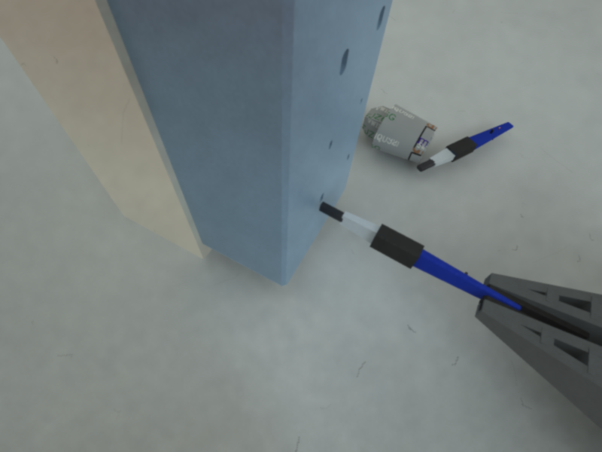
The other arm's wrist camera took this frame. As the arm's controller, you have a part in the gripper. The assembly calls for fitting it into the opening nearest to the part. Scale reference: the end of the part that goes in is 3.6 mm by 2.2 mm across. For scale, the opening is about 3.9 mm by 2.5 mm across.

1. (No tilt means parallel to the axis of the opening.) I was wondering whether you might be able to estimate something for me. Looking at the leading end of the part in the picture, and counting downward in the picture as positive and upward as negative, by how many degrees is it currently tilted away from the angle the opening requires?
-3.3°
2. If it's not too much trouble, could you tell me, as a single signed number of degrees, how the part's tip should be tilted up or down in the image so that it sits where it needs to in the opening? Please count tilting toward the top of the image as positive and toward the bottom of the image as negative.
-3.3°
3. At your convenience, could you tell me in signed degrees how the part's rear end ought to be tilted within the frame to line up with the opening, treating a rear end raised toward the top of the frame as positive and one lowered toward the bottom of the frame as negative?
+3.3°
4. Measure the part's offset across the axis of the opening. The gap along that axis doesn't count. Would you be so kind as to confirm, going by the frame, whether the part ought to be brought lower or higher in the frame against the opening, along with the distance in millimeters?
Higher, 2 mm
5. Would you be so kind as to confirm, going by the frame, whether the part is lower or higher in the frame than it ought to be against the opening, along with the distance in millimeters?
Lower, 2 mm
